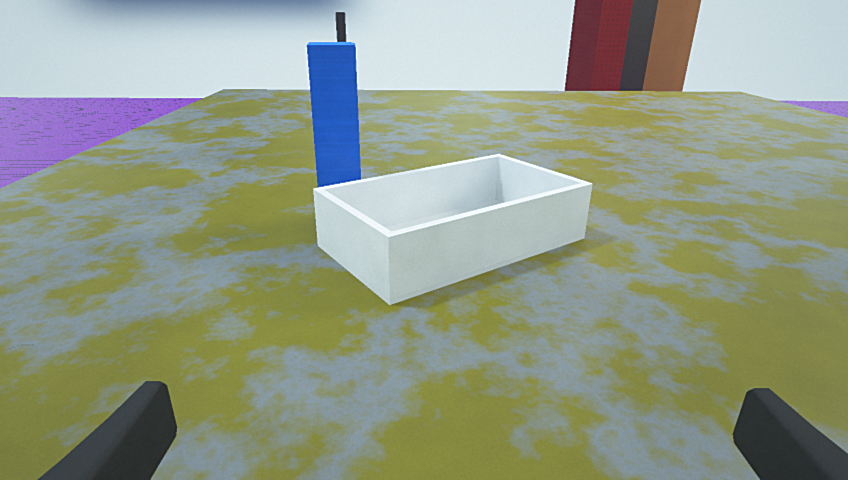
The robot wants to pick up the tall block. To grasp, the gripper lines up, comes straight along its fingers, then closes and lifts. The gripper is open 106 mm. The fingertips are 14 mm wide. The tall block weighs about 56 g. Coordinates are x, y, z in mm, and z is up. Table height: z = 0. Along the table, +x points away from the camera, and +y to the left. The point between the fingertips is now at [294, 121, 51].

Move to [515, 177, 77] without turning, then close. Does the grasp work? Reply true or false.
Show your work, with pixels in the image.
Open fingertips: [238, 90] and [428, 92]
Their height above the table: 77 mm
Way in: clear.
The fingers overlap it by 18 mm from their tips.
Width at the pads: 26 mm
Once gripped, the pads press on it head-on.
Weight: about 56 g
Center of mass: [337, 139]
The pads can hold that.
Answer: true
